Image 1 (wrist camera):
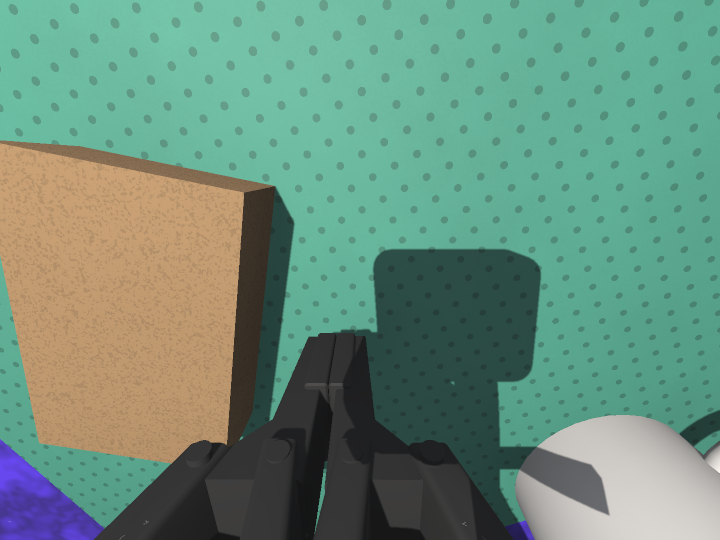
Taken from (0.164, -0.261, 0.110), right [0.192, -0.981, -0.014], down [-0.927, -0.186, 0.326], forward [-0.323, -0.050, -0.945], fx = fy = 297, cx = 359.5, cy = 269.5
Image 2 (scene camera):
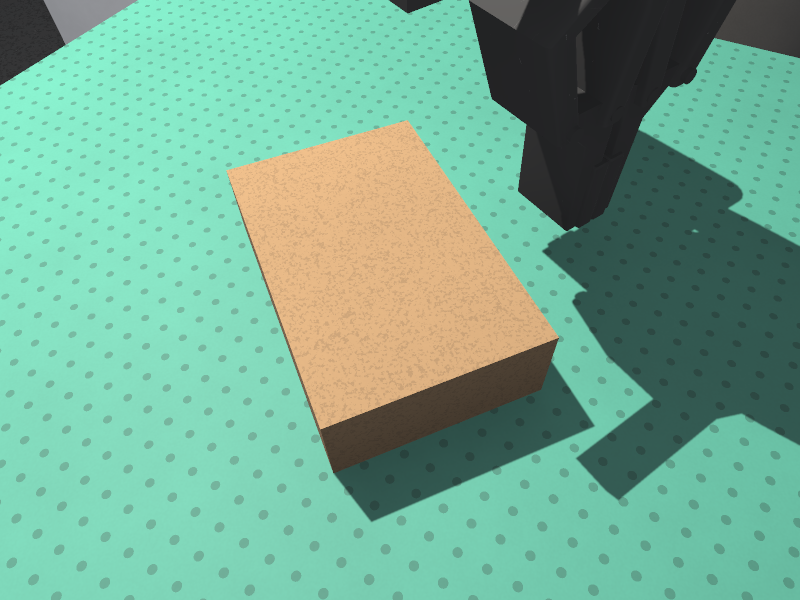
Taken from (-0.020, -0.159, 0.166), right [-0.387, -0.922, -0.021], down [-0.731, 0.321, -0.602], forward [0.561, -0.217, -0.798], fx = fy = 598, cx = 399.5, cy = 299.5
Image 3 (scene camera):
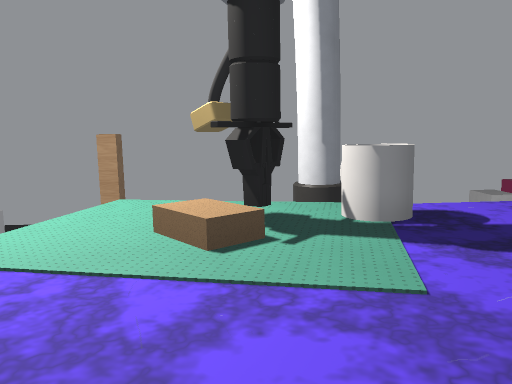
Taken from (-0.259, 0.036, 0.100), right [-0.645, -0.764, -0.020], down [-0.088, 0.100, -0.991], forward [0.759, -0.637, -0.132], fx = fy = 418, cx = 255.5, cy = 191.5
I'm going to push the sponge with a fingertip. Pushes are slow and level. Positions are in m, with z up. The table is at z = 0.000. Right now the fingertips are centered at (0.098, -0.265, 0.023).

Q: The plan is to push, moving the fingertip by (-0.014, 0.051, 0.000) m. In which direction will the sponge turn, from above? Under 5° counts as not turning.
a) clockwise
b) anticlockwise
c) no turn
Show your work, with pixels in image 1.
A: The push goes from (338, 366) to (191, 373).
In image 1, it goes mostly left.
The center of mass is at (155, 316). Projected to the push's height, it's at (139, 328).
The push's line passes below the center of mass.
Pushing left, below the center of mass, turns it clockwise.
Answer: a

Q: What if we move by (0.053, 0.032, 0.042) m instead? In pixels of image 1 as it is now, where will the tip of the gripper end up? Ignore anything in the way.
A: (166, 217)

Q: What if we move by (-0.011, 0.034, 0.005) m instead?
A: (233, 383)

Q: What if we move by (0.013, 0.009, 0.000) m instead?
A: (319, 329)

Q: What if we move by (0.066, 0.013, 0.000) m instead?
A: (332, 162)

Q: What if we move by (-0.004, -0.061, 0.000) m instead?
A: (501, 403)
